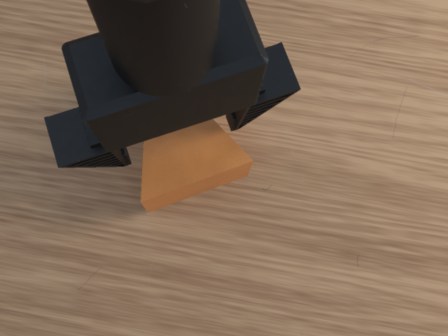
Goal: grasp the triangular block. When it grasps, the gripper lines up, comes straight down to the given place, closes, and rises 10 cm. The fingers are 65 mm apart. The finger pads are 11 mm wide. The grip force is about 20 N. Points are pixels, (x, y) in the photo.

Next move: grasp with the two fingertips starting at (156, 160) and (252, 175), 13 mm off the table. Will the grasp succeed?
No
